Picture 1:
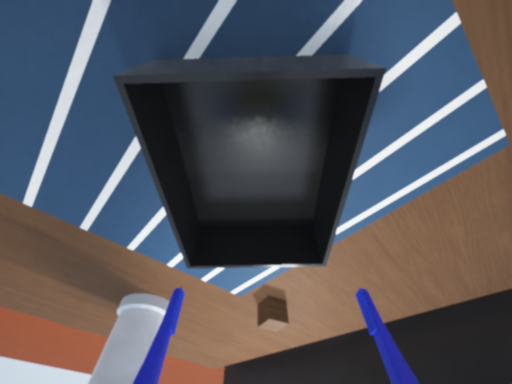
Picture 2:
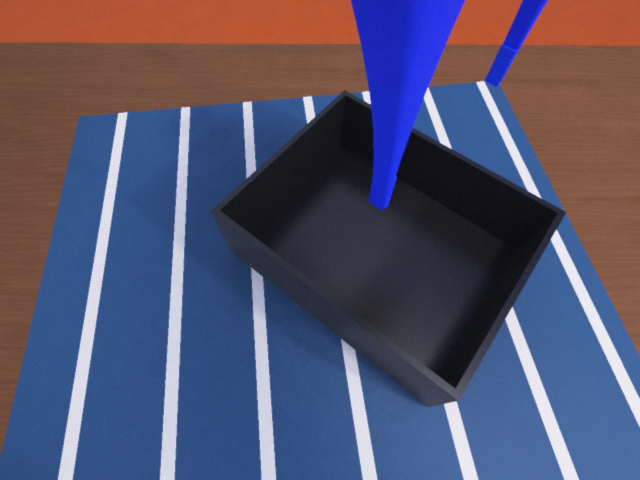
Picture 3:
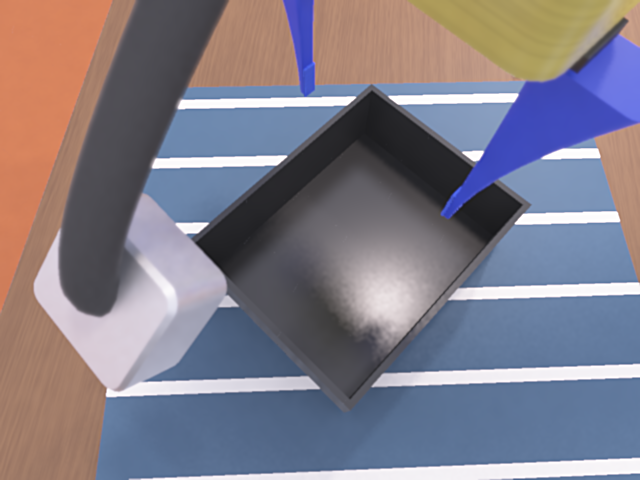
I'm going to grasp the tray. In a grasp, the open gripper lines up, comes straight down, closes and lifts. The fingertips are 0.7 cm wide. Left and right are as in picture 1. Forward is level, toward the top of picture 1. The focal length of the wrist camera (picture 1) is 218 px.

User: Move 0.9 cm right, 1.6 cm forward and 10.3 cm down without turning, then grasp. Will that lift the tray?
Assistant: No.

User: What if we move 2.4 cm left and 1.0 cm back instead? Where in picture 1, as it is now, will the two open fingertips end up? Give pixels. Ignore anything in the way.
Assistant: (146, 299) and (311, 299)

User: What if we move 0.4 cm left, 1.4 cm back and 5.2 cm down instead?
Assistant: (199, 235) and (322, 235)

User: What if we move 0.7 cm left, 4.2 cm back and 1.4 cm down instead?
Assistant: (190, 301) and (324, 301)

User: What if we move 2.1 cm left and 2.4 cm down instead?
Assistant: (160, 253) and (310, 254)

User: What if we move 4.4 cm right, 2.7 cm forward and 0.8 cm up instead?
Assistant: (264, 275) and (476, 276)

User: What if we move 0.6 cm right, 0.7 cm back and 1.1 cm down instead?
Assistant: (200, 280) and (357, 280)

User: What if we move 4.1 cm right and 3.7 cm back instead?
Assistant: (257, 318) and (402, 319)

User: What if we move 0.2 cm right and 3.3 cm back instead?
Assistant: (197, 316) and (345, 316)
